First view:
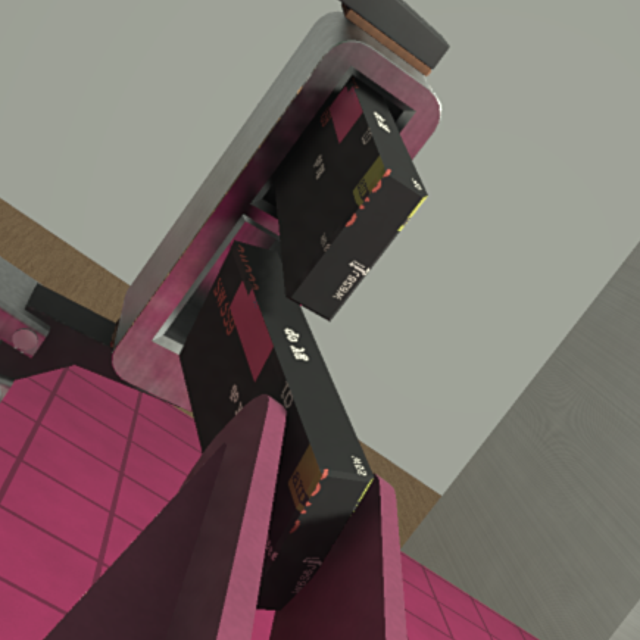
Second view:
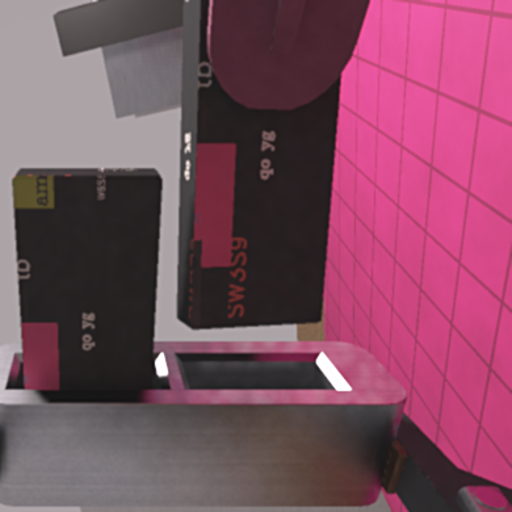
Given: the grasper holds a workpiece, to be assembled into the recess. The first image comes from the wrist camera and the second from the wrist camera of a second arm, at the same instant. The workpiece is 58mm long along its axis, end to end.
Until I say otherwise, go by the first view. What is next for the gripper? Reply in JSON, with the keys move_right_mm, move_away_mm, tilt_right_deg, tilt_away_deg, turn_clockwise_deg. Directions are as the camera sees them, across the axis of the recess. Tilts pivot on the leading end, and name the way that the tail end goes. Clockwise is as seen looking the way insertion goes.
{"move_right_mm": 0.6, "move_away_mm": 5.4, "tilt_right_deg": -11, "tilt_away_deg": -6, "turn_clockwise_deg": 10}
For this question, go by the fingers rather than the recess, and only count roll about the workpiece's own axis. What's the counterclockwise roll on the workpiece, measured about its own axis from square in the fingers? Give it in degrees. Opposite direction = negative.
+15.5
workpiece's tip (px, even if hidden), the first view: (226, 302)
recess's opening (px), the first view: (230, 297)
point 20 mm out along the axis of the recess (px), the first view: (229, 352)
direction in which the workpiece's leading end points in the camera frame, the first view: [-0.37, -0.52, 0.76]
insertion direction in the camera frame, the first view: [-0.21, -0.44, 0.87]
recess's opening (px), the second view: (257, 370)
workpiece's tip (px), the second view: (247, 322)
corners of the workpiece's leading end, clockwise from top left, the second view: (180, 321), (296, 315), (316, 323), (192, 330)
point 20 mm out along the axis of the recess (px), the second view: (271, 275)
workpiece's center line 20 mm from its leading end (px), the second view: (253, 211)
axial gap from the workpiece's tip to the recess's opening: 12 mm
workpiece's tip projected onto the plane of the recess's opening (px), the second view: (240, 378)
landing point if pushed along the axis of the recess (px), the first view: (227, 271)
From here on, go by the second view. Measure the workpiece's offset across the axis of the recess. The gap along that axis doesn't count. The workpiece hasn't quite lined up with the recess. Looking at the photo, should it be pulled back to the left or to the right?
It should be pulled back to the right.
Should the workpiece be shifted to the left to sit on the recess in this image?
No
